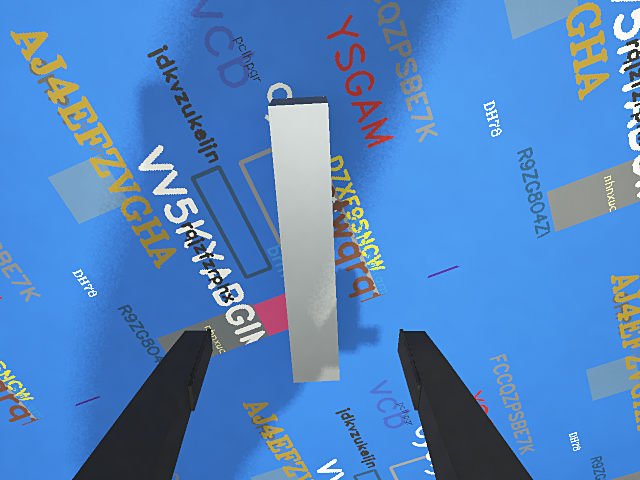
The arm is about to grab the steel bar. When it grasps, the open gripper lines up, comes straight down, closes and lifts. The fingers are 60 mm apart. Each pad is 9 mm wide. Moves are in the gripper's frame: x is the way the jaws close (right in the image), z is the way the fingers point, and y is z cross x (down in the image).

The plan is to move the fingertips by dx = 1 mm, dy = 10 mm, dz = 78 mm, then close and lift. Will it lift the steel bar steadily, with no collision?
No
